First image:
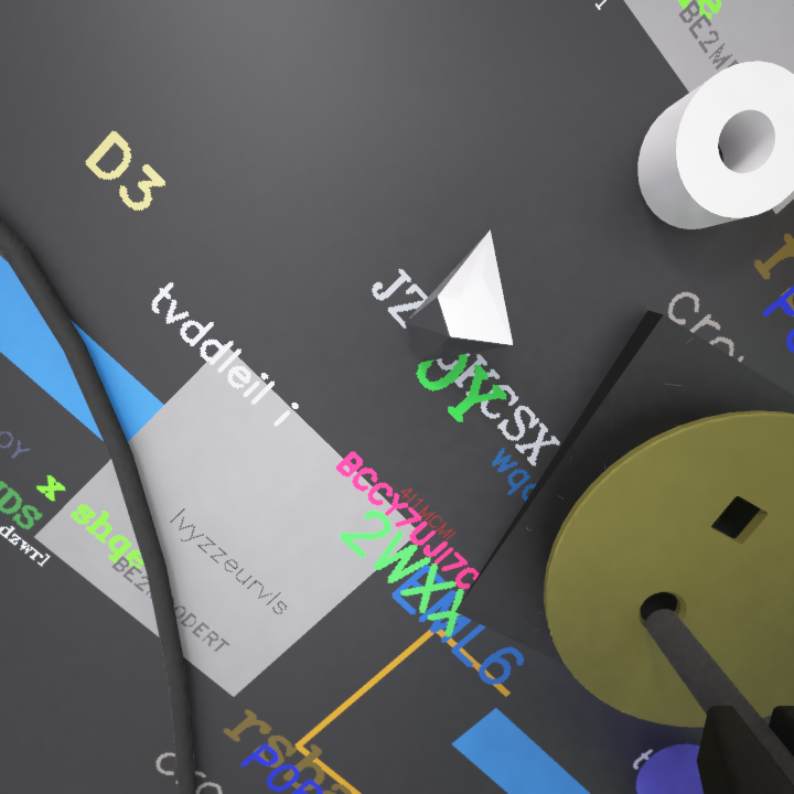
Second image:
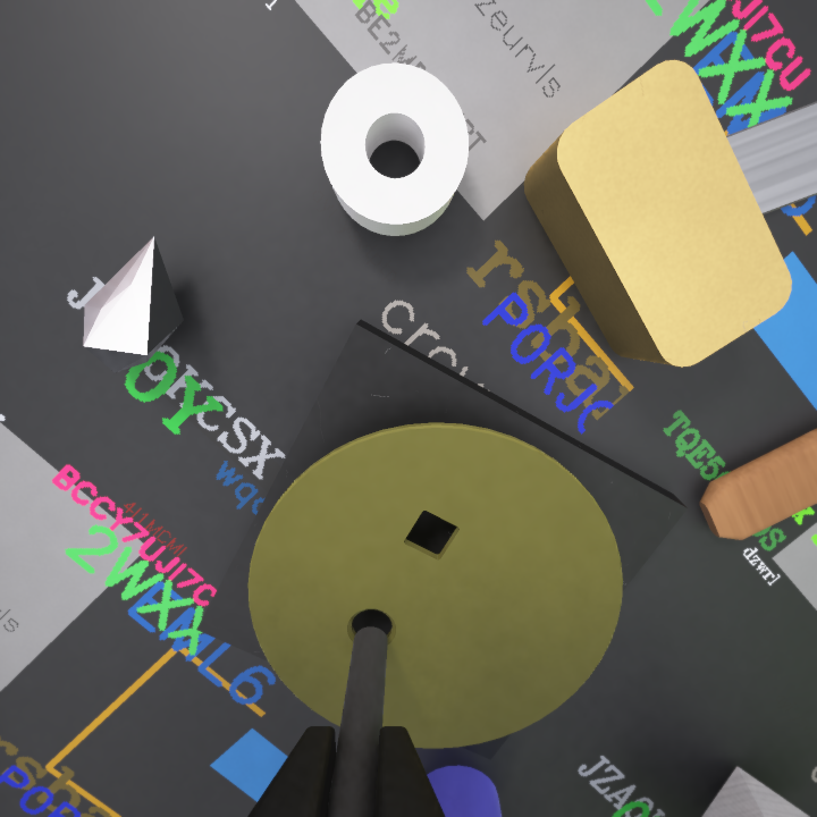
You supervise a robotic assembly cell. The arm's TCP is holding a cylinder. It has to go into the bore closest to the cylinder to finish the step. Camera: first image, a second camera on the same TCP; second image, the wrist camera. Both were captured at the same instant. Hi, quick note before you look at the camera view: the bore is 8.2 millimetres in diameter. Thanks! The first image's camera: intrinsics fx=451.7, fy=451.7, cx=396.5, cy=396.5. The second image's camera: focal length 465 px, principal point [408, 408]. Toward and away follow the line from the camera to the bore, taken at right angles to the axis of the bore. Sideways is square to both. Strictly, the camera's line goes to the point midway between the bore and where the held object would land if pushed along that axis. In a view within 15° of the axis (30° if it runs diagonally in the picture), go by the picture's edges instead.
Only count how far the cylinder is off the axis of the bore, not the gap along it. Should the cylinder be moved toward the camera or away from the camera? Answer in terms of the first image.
toward the camera
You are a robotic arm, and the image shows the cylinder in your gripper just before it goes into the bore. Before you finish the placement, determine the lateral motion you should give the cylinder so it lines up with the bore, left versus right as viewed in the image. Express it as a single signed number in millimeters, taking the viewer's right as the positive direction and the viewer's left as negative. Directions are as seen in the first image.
+1.4 mm
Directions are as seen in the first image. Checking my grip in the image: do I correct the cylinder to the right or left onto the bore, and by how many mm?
Right, 1.4 mm
